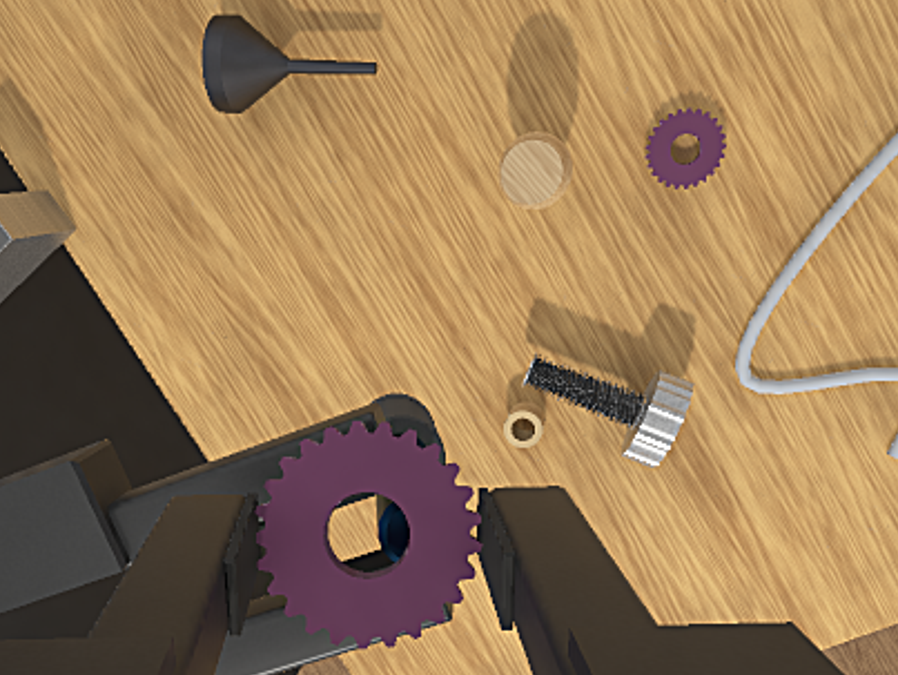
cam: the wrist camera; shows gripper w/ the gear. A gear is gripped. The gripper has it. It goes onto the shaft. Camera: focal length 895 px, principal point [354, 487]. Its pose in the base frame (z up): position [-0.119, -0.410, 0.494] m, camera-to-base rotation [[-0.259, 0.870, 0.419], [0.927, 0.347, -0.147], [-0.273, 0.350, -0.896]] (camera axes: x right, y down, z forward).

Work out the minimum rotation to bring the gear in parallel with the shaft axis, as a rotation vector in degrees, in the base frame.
[-6, 10, -4]
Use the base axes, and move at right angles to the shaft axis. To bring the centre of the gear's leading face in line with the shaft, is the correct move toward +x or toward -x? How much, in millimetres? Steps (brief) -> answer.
Move to the right ≈ 8.0 mm, along [-0.37, 0.89, -0.28]
Move away from the viewer ≈ 2.7 mm, along [0.91, 0.41, 0.09]
x: 8.0 × -0.37 + 2.7 × 0.91 = -0.5 mm
Answer: -x, 0.5 mm
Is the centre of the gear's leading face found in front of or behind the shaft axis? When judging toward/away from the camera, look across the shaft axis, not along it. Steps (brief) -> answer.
Leading end at [369, 531], shaft at [416, 534]
Gap along the axis ≈ 4.1 mm
Pushed straight on, it lands at [368, 524]
Its miss has a component of 14.6 px toward the viewer
Scale that way ≈ 5.51 px/mm
Offset = 14.6 / 5.51 = 2.6 mm
Answer: In front
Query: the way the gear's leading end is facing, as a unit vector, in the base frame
[0.37, -0.10, -0.92]
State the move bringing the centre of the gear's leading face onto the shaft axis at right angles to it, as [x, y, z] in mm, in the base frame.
[-0.6, 8.2, -2.0]
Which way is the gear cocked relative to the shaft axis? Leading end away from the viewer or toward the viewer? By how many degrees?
Away, 12°
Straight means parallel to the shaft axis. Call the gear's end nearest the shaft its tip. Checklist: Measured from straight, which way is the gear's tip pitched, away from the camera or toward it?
The tip is pitched 12° away from the camera.
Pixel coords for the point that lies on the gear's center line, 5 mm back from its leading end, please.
[367, 533]
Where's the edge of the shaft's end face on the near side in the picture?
[413, 505]
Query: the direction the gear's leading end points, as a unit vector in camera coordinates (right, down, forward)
[0.06, -0.03, 1.00]
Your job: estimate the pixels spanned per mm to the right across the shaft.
5.7
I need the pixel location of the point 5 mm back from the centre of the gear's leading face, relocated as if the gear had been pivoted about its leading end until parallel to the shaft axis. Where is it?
[369, 540]
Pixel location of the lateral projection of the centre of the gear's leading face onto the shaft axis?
[417, 541]
